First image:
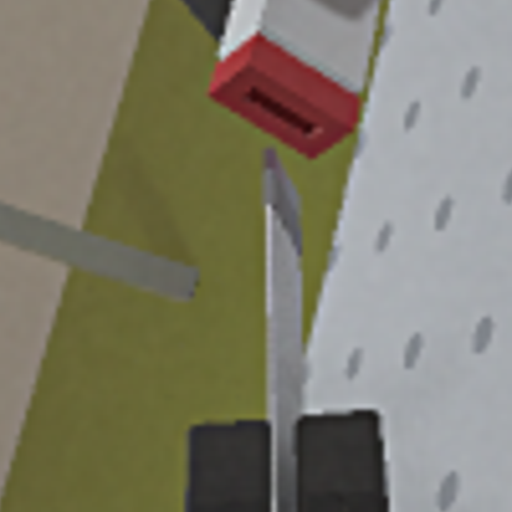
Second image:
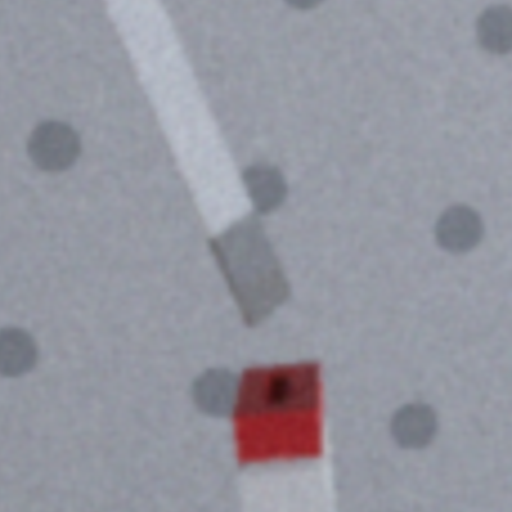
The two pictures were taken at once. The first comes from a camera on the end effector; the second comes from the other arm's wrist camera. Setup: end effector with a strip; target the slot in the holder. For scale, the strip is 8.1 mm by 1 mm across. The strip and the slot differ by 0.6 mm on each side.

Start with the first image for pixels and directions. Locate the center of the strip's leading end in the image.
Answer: [282, 173]
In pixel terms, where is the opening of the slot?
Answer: [281, 113]
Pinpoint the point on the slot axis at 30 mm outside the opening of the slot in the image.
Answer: [227, 331]
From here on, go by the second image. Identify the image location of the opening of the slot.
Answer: [278, 387]
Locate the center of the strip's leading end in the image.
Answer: [271, 311]
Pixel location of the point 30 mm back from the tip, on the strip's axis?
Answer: [149, 42]
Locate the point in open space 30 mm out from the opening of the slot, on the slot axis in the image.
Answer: [244, 97]
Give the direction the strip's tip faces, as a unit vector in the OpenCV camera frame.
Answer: [0.41, 0.91, 0.04]
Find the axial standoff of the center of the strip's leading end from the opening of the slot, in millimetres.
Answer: 7.6 mm
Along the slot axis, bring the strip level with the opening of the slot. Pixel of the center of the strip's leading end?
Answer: [279, 381]
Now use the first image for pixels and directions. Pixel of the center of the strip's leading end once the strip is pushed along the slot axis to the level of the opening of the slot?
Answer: [294, 121]
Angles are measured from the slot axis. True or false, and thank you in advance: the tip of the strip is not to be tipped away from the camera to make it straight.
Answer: True
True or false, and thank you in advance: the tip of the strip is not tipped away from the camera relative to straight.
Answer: False
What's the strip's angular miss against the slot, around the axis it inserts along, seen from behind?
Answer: 29 degrees clockwise
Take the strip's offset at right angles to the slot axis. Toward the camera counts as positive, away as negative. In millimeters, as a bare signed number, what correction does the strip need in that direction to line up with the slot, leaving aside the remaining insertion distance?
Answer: 0.9
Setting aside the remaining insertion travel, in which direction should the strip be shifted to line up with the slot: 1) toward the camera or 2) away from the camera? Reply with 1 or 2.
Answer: 1
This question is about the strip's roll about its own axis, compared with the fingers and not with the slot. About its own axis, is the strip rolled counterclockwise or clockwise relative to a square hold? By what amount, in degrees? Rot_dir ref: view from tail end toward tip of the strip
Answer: Counterclockwise, 16°
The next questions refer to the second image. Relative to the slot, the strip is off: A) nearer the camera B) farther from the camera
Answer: B
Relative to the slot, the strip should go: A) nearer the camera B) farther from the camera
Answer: A
